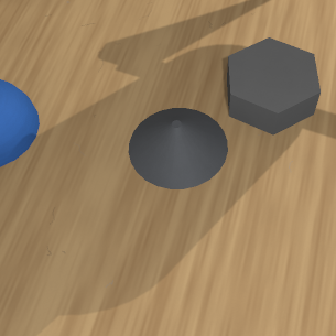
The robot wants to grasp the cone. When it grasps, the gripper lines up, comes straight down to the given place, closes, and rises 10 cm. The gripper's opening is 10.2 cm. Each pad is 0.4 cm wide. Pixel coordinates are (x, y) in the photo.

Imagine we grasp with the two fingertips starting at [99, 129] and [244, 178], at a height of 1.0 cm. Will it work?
No
